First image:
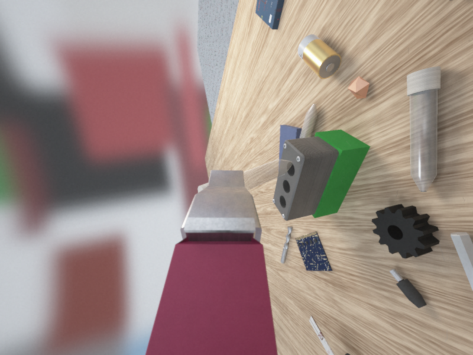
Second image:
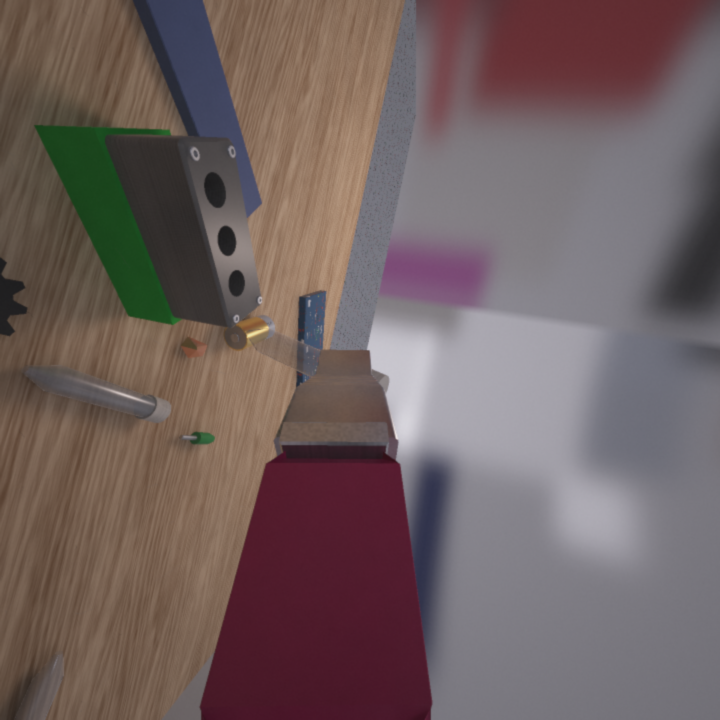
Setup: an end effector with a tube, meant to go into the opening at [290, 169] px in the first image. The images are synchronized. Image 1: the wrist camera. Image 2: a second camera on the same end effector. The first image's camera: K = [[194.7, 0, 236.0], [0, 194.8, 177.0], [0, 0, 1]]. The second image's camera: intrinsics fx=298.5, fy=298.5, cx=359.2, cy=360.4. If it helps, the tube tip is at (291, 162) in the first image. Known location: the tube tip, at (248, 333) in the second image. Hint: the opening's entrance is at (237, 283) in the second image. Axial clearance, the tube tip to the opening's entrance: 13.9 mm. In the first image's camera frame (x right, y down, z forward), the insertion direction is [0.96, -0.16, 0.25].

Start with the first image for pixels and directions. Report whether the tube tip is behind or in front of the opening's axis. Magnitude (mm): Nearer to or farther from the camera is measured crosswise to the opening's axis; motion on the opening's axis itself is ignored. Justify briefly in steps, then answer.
The first image: tip at (291, 162), opening at (290, 169)
The second image: tip at (248, 333), opening at (237, 283)
Let g be the gap along the axis, d the offset away from the first image's camera, and s the offset downward in the first image
s ≈ -5.7 mm
In the first image it looks -1.3 mm out along the axis: 0.86 g + 0.5 d + 0.01 s = -1.3
In the second image it looks 26.4 mm across the axis (down is positive): -0.91 d - 0.42 s = 26.4
Solving: g = 13.9 mm, d = -26.4 mm
So: in front, 26.4 mm
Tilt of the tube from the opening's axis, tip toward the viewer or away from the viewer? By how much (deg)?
away, 14°
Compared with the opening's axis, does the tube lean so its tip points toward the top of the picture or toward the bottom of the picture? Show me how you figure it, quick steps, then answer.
Tip at (291, 162)
50 mm back along its center line: (245, 181)
If it were straight, that would be at (237, 171)
The difference has a component of 10.7 px toward the bottom of the picture
At about 1.26 px/mm, that's 10.7 / 1.26 = 8.5 mm
Its tail end leans asin(8.5 / 50) = 10° that way, so its tip points toward the top of the picture
So: up
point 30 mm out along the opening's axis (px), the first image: (263, 173)
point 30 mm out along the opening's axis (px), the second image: (284, 290)
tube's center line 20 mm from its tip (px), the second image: (274, 344)
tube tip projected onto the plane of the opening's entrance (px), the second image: (227, 329)
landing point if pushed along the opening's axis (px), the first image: (304, 160)
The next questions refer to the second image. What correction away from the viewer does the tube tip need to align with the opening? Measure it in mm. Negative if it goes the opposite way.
3.7
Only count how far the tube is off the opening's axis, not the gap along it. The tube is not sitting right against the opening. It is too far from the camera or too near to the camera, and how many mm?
Too near to the camera, by 3.7 mm.
